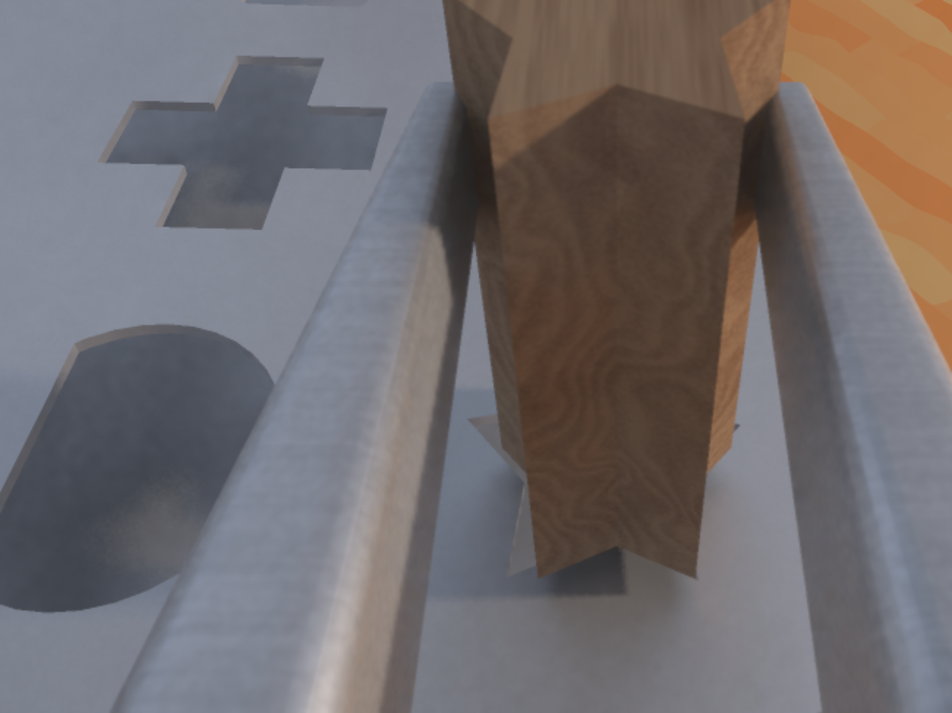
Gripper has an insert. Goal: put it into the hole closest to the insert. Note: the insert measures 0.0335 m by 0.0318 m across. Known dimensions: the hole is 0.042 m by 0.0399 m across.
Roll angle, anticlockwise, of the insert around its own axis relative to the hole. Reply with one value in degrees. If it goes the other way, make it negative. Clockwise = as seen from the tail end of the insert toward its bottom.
0
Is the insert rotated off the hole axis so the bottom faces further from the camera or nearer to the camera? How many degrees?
0°
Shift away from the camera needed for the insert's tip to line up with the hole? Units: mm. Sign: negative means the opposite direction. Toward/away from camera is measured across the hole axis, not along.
5.3
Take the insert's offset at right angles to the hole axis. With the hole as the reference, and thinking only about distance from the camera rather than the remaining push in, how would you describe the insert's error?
Closer to the camera than the target
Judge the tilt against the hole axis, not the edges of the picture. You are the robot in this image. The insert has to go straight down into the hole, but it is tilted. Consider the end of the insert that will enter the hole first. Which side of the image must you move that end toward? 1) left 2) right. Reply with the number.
1
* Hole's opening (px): [603, 461]
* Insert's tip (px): [616, 481]
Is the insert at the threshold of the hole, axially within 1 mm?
No
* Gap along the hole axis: 3.7 mm
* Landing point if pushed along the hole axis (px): [615, 494]
